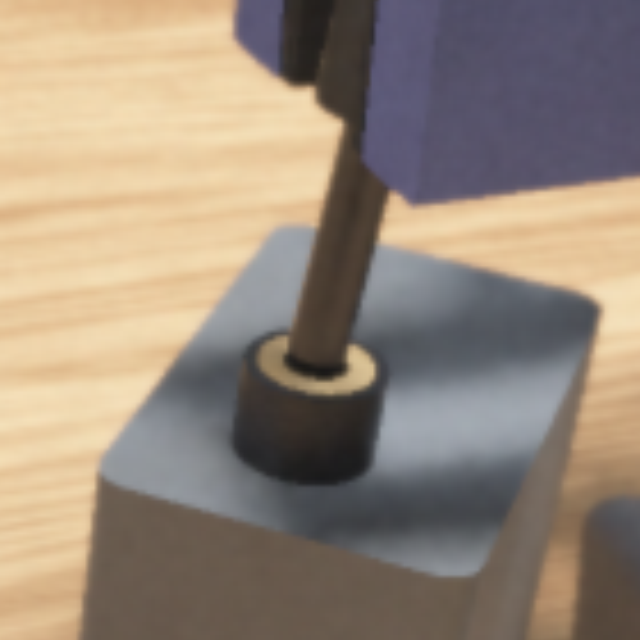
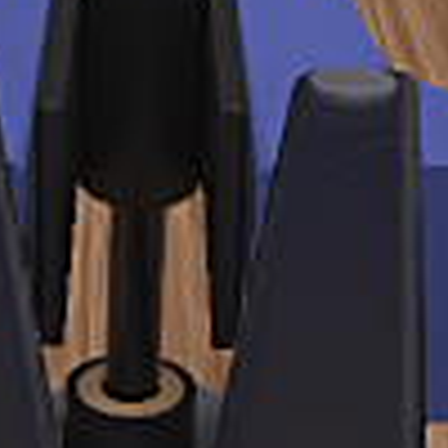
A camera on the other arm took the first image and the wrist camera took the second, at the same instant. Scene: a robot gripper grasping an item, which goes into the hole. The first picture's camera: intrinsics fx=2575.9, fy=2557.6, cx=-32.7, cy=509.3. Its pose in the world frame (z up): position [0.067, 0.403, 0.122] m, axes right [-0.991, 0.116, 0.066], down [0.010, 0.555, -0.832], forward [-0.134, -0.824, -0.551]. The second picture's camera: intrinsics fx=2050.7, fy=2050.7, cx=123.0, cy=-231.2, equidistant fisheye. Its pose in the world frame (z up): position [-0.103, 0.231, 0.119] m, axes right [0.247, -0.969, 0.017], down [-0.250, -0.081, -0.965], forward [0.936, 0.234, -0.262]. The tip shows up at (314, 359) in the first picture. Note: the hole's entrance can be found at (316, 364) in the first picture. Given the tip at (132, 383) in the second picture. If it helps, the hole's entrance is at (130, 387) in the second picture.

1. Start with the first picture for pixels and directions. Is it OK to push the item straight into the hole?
No. Swing the item's back end 5 degrees left and 3 degrees to the near side, pivoting on its tip. Then slide it straight in.
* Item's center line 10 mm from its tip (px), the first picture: (349, 223)
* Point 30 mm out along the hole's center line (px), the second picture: (138, 8)
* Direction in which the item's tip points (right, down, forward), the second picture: [-0.02, 0.93, 0.35]
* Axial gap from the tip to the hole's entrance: 0.3 mm
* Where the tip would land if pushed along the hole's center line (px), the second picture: (132, 387)
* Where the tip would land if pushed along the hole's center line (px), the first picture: (314, 363)
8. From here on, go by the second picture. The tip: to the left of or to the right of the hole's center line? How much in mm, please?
Right, 0.1 mm
